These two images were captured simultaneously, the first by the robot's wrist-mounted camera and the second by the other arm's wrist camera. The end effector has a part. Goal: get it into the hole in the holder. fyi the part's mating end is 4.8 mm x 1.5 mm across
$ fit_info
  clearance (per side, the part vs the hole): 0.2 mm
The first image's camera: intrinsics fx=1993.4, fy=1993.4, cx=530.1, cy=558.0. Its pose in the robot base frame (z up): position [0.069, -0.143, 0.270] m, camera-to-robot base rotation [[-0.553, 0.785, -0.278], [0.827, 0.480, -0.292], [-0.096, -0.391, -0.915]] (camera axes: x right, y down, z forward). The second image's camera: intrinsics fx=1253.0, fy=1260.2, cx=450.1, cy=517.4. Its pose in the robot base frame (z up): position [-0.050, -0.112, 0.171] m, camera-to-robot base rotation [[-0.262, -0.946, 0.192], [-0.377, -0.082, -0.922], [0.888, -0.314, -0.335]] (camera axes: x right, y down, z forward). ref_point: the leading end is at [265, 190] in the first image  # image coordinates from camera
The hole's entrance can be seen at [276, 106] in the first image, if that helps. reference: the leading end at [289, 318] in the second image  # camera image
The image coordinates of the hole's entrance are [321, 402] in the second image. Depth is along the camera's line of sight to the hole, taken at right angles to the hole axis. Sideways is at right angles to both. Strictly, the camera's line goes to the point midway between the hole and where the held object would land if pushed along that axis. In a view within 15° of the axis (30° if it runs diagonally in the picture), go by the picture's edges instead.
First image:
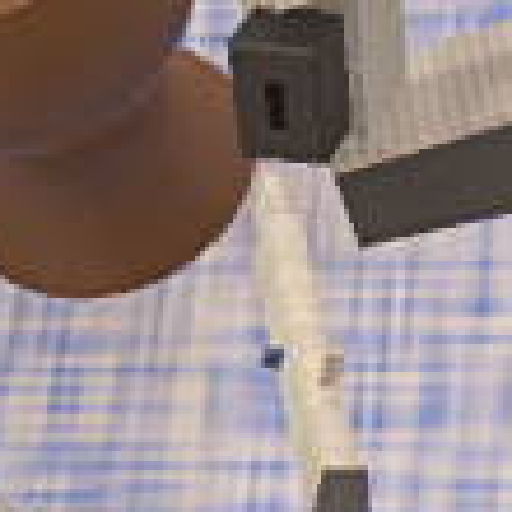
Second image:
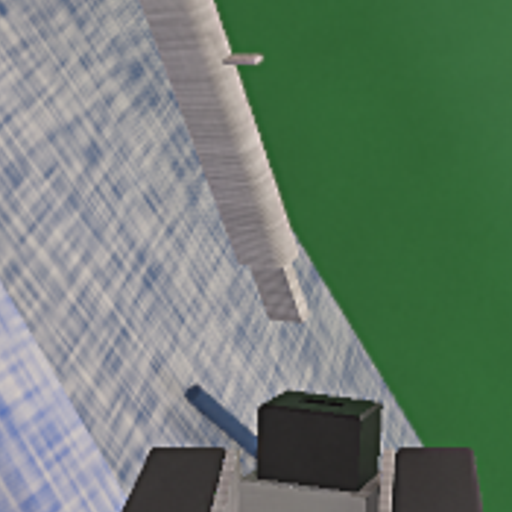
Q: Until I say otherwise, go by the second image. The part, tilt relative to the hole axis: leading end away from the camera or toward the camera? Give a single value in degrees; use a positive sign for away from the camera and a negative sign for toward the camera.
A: 21
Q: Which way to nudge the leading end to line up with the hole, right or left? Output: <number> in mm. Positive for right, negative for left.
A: 4.1
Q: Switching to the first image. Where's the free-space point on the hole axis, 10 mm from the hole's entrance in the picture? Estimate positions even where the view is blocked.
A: [241, 154]
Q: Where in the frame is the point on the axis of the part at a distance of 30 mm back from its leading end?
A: [317, 416]
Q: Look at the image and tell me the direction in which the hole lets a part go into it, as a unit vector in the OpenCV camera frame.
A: [0.22, -0.62, 0.75]
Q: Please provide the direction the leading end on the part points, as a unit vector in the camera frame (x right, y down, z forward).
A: [-0.23, -0.75, 0.62]
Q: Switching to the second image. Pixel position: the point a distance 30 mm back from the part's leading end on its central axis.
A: [197, 60]
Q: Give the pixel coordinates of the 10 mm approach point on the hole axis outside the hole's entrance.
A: [326, 316]
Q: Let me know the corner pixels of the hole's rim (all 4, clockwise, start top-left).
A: [298, 401], [303, 398], [345, 403], [340, 406]
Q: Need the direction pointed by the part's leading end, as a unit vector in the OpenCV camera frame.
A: [0.22, 0.74, 0.63]
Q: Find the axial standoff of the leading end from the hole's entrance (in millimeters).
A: 9.6 mm
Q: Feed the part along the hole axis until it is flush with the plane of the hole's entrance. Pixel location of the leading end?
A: [286, 401]
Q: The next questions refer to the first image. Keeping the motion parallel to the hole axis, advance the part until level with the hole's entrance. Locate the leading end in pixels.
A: [297, 143]
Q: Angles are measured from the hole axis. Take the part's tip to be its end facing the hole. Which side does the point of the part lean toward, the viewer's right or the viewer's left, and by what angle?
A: The viewer's left, 28°
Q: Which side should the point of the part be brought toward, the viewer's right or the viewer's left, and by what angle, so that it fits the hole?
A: The viewer's right, 28°
